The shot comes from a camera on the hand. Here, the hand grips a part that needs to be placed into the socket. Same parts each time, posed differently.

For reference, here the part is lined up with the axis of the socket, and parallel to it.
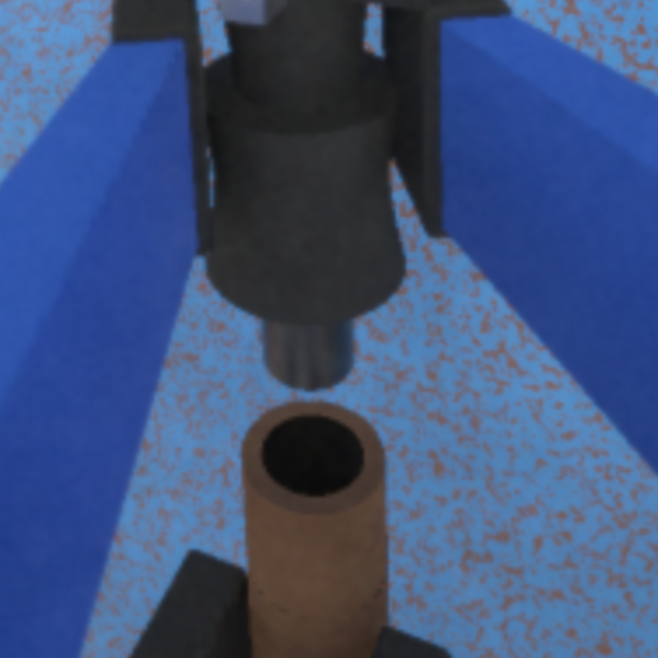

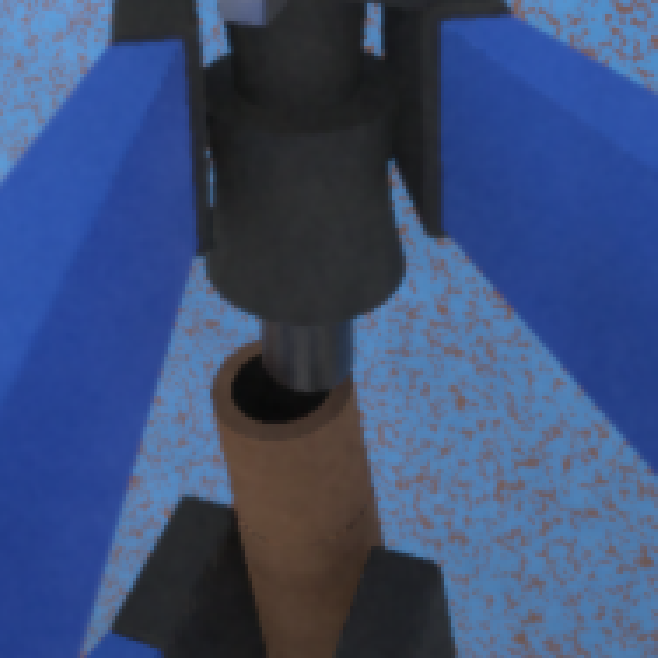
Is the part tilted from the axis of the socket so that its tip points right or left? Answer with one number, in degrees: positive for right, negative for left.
-8

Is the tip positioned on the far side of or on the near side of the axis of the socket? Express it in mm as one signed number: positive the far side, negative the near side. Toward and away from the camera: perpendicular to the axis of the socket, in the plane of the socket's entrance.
-2.1

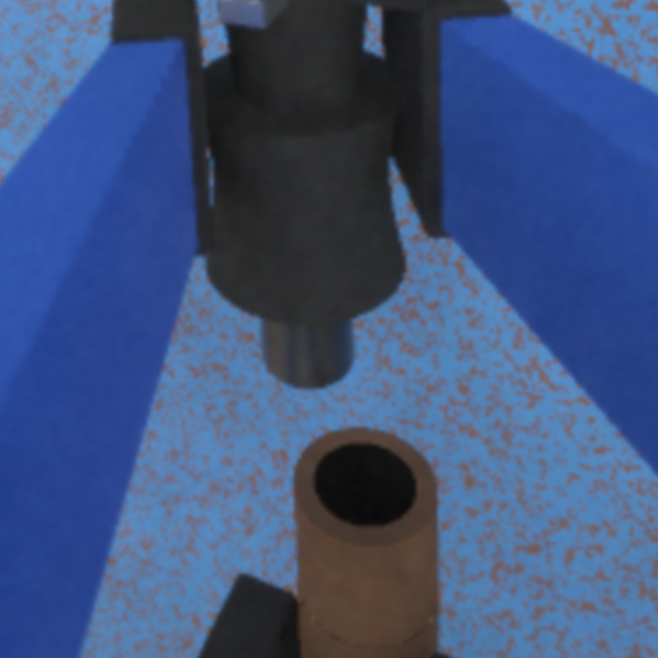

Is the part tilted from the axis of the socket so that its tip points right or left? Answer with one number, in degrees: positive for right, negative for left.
0

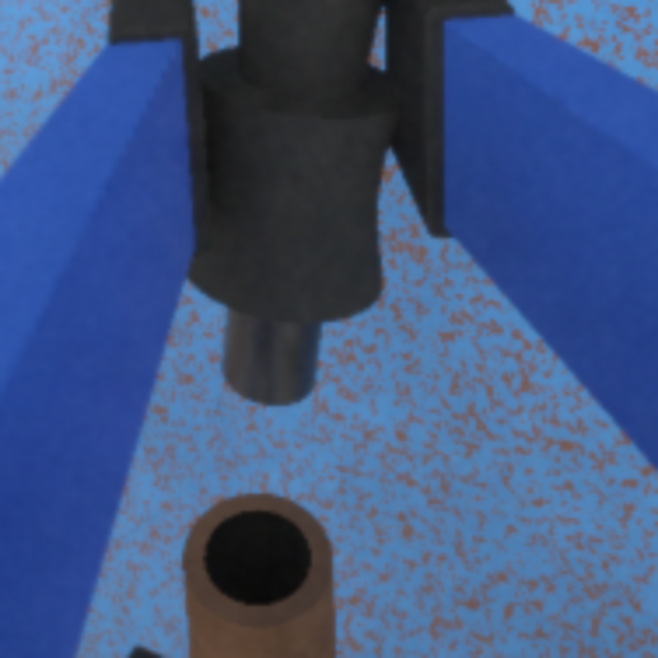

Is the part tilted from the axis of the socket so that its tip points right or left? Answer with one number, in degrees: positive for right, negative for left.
-9

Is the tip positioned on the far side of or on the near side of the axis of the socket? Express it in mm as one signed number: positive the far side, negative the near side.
3.4

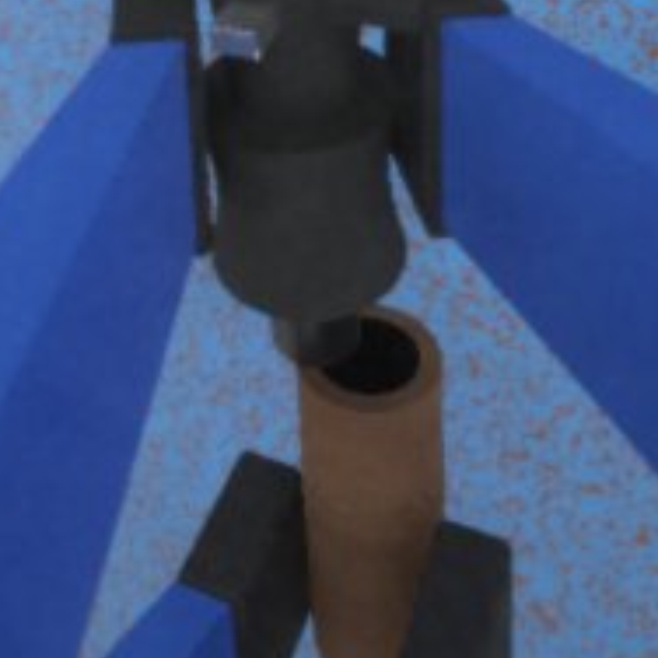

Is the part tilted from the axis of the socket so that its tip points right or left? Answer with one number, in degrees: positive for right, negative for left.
1

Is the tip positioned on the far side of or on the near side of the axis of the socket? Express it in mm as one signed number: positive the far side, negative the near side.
2.6

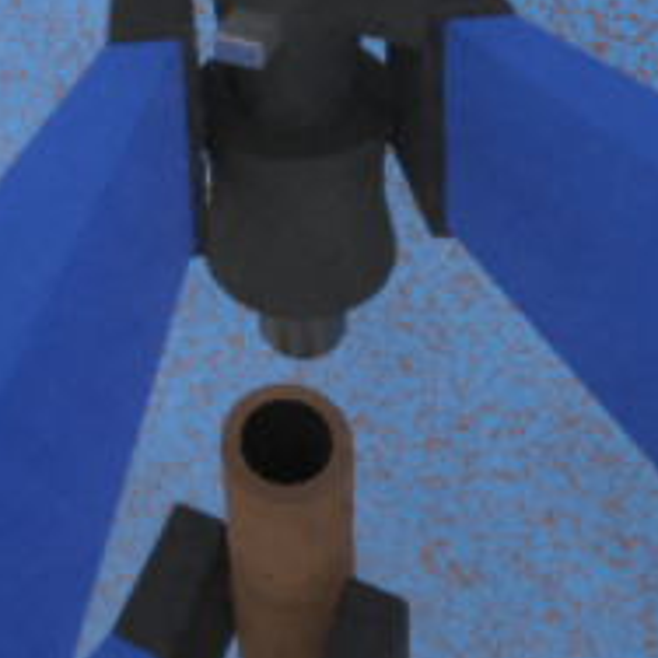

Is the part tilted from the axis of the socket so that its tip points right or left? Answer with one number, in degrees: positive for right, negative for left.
0

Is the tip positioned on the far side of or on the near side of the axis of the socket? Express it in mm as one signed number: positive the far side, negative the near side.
0.3

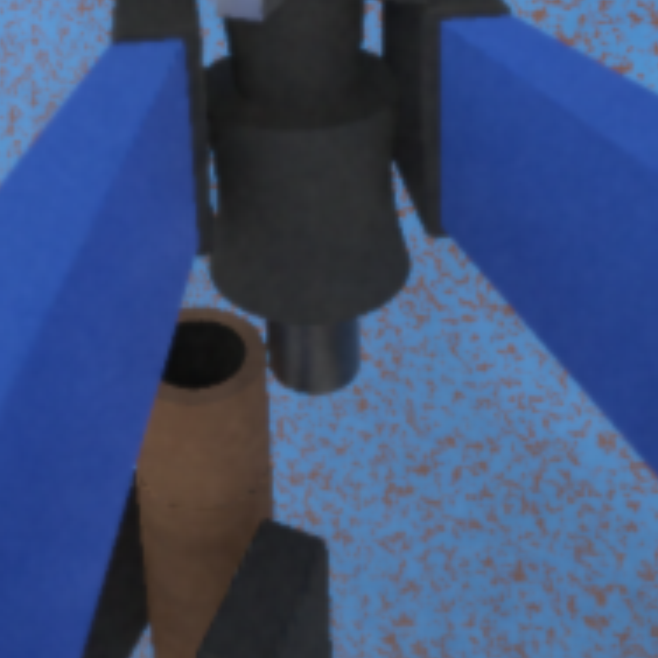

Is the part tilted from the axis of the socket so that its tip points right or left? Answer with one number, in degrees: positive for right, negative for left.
1

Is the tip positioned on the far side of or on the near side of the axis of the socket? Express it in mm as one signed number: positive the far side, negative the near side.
-7.3

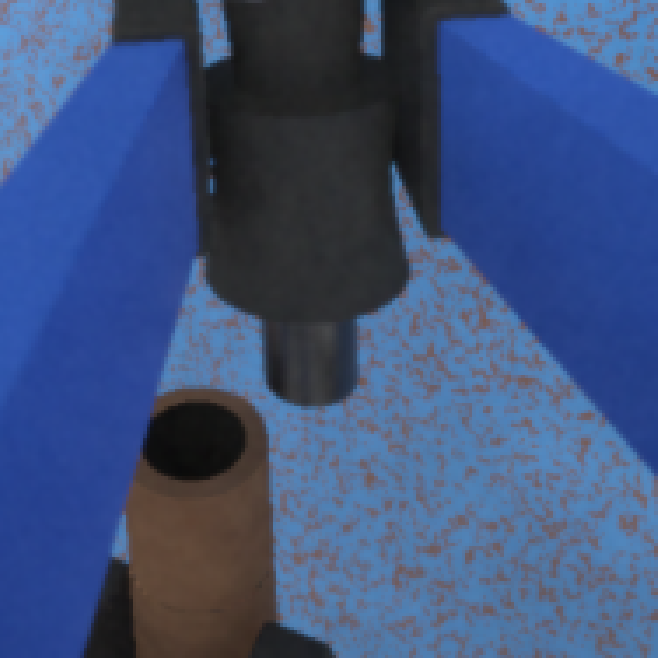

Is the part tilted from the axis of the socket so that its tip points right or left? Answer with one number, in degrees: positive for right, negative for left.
0

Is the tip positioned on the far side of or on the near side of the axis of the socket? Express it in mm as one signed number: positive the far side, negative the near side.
-1.0
